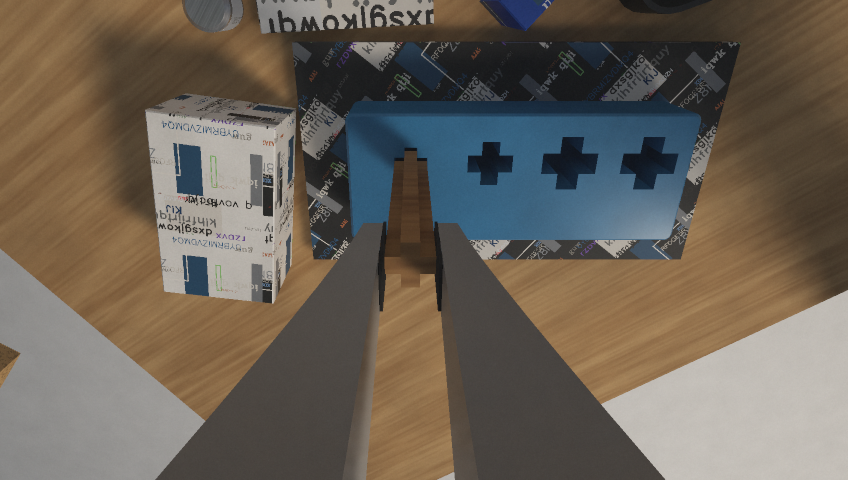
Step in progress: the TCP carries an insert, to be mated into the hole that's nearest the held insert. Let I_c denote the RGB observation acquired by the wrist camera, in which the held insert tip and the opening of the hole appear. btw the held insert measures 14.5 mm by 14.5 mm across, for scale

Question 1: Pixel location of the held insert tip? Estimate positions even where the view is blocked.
(410, 166)
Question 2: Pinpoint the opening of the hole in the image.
(410, 163)
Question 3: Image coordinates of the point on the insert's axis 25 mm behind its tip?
(410, 185)
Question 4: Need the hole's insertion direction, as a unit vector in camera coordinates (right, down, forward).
[0.00, -0.44, 0.90]
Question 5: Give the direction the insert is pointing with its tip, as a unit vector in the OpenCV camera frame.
[0.00, -0.44, 0.90]
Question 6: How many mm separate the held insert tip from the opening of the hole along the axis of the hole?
4.0 mm
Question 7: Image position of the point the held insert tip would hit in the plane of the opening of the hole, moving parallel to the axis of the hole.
(410, 164)
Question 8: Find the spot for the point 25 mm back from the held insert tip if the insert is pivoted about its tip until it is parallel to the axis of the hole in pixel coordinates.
(410, 185)
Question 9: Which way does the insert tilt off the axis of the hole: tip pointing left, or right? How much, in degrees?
0°
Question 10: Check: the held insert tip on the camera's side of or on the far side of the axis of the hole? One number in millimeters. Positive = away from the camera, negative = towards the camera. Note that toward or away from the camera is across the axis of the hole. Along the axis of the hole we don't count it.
0.1
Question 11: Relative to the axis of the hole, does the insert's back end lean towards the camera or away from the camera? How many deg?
0°
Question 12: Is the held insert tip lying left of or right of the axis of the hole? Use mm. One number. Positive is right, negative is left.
0.0
